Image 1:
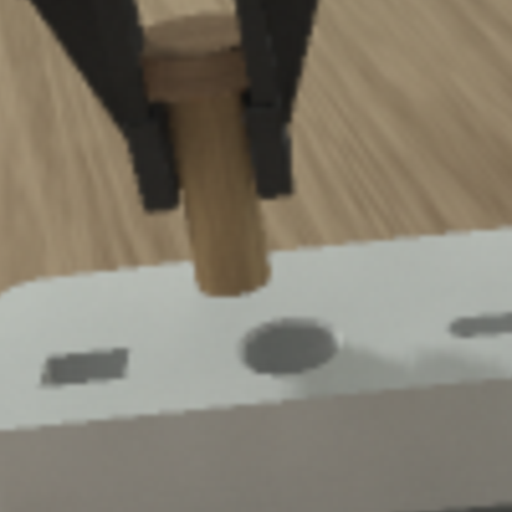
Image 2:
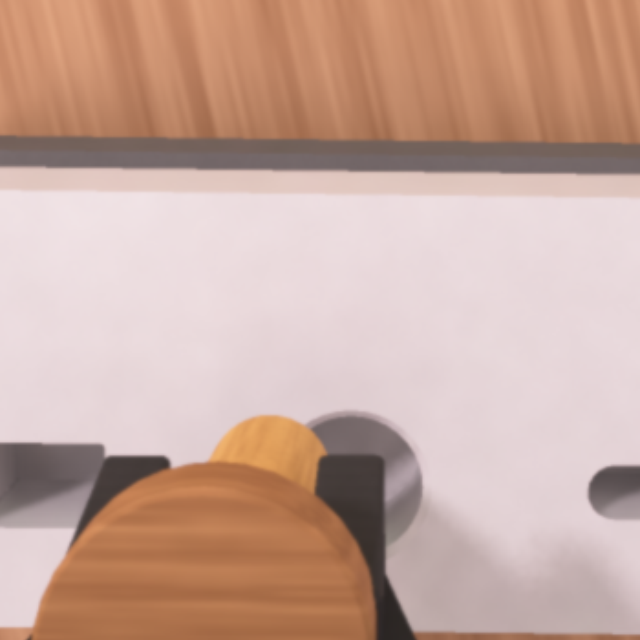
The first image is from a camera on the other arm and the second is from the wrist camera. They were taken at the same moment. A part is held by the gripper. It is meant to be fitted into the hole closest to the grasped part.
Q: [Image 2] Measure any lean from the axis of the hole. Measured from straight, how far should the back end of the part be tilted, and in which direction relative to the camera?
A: 3.6°, away from the camera

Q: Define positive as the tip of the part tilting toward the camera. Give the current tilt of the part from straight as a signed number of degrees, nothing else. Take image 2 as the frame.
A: -3.6

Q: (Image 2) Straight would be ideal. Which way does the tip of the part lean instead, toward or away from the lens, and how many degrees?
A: Away from the lens, 3.6°

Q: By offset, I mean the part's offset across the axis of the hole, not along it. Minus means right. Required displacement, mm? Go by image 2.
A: -9.6 mm

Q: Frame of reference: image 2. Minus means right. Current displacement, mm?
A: 9.6 mm

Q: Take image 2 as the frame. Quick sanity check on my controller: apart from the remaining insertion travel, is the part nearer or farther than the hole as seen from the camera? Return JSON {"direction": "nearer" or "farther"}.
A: {"direction": "nearer"}

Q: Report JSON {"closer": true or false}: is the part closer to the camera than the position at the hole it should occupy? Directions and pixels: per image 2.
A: {"closer": true}

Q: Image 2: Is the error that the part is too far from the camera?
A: No
